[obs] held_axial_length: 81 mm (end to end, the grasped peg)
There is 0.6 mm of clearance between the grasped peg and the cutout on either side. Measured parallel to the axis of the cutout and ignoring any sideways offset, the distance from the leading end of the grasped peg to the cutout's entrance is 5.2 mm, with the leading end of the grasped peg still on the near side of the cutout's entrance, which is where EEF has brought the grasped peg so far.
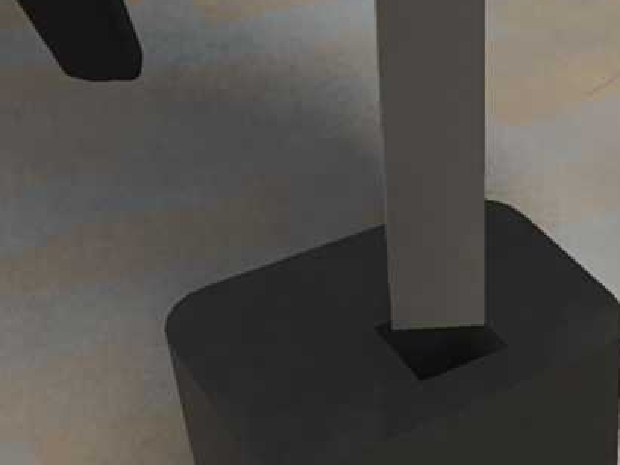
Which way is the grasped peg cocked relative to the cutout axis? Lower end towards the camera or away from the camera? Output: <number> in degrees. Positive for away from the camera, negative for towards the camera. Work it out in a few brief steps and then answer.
If it were straight, the grasped peg would be seen about 52° from end-on
It's seen about 53° from end-on
Its back end leans 53 - 52 = 1° away from the camera, so its lower end points towards the camera
So: -1

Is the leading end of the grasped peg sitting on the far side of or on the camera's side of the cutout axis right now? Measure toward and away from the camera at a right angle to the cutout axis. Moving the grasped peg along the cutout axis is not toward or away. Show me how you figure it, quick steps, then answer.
Lower end at (435, 300), cutout at (440, 336)
Gap along the axis ≈ 5.2 mm
Pushed straight in, it lands at (437, 342)
Its miss has a component of 6.0 px towards the camera
Scale that way ≈ 6.7 px/mm
Offset = 6.0 / 6.7 = 0.9 mm
So: Camera's side

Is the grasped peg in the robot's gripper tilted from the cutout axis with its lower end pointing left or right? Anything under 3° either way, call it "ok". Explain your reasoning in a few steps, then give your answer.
Lower end at (435, 300)
20 mm back along its center line: (430, 107)
If it were straight, that would be at (423, 111)
The difference has a component of 7.1 px right
At about 12.02 px/mm, that's 7.1 / 12.02 = 0.6 mm
Its back end leans asin(0.6 / 20) = 2° that way, so its lower end points left
So: ok

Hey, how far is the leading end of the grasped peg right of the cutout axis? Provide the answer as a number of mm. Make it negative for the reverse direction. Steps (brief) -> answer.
Lower end at (435, 300), cutout at (440, 336)
Gap along the axis ≈ 5.2 mm
Pushed straight in, it lands at (437, 342)
Its miss has a component of 3.2 px left
Scale that way ≈ 10.57 px/mm
Offset = 3.2 / 10.57 = 0.3 mm
So: -0.3

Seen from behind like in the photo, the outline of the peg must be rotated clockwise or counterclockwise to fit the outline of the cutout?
counterclockwise

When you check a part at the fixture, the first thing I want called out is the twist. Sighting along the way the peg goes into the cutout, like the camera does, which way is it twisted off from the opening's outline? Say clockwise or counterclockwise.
clockwise

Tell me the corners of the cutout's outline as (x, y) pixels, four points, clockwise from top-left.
(373, 327), (458, 294), (508, 346), (421, 382)

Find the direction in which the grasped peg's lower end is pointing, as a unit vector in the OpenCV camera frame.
[-0.03, 0.79, 0.61]

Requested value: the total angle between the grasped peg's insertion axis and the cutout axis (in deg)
2°
